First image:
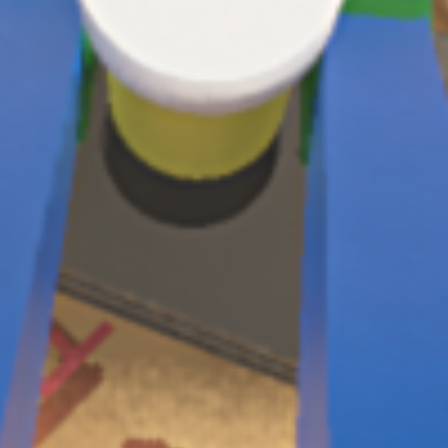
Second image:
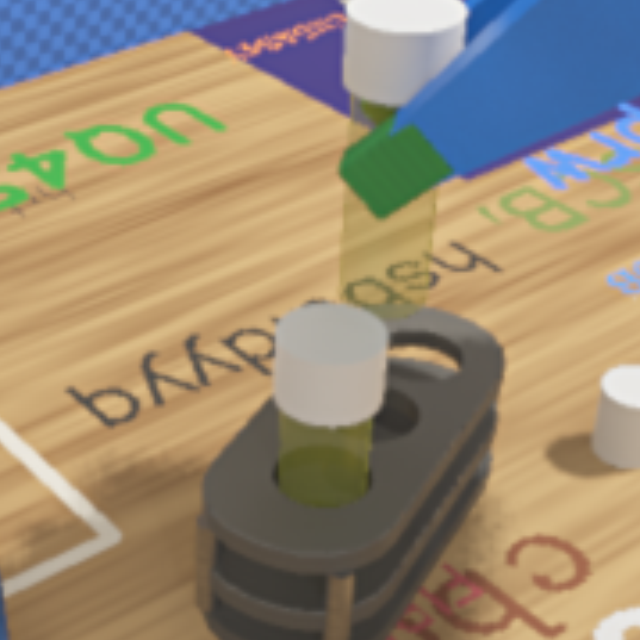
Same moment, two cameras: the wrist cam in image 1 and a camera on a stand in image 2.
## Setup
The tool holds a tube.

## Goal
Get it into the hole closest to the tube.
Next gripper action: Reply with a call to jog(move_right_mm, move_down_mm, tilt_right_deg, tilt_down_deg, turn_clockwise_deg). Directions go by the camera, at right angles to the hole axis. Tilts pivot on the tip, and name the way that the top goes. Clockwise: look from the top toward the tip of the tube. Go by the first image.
jog(-0.3, 0.0, 0, 0, 0)
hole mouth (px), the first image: (190, 138)
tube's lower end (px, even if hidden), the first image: (197, 92)
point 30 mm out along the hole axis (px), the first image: (195, 84)
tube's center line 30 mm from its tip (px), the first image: (204, 24)
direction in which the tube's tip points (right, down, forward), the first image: [0.01, 0.27, 0.96]
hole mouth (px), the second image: (372, 412)
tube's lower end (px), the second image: (382, 298)
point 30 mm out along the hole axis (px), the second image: (383, 281)
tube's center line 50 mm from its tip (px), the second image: (403, 46)
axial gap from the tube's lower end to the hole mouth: 26.0 mm
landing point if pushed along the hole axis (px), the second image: (372, 411)
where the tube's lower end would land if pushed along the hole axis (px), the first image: (193, 138)
